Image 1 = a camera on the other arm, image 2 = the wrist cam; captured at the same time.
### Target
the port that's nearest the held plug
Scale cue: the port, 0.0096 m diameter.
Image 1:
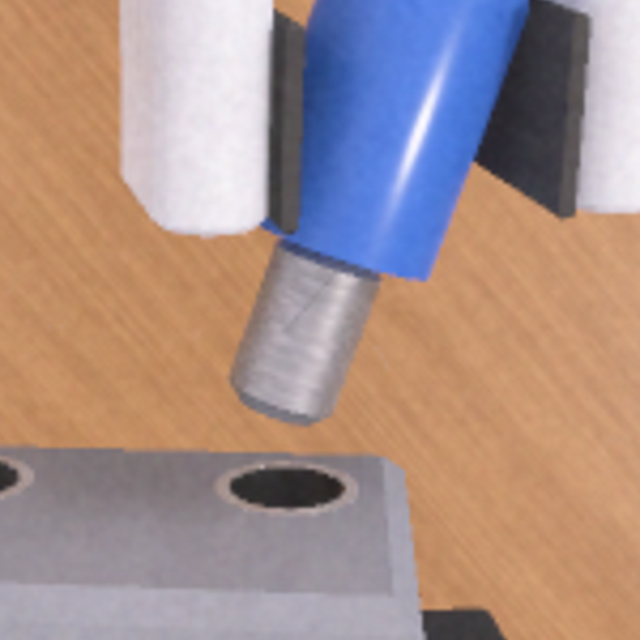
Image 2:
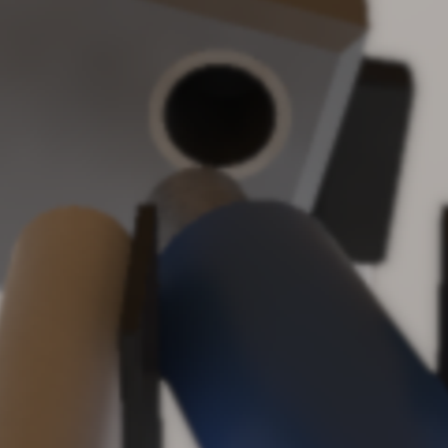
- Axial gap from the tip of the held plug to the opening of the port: 8.3 mm
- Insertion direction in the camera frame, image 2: [0.00, -0.26, 0.97]
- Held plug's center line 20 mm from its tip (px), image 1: [360, 172]
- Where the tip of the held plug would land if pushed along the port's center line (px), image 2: [194, 161]
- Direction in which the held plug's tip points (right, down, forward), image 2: [-0.34, -0.24, 0.91]
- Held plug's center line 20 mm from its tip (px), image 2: [269, 339]
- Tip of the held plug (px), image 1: [275, 410]
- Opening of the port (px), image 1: [286, 487]
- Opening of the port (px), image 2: [219, 115]
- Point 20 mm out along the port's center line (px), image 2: [208, 235]
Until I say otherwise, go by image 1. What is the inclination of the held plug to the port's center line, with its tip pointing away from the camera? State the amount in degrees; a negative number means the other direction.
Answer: -6
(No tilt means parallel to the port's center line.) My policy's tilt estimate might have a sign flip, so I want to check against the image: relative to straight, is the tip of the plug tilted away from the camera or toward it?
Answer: The tip is tilted toward the camera.
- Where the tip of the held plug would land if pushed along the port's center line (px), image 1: [274, 508]
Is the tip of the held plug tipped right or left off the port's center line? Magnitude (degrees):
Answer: Left, 19°
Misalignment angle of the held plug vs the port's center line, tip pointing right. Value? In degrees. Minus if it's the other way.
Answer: -19
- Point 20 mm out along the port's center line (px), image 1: [288, 253]
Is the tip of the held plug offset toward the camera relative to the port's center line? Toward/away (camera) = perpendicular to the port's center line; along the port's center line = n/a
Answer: Yes
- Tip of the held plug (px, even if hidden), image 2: [188, 209]
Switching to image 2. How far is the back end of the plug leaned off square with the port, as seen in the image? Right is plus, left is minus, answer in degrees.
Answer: 19°
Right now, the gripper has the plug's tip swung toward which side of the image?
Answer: Left
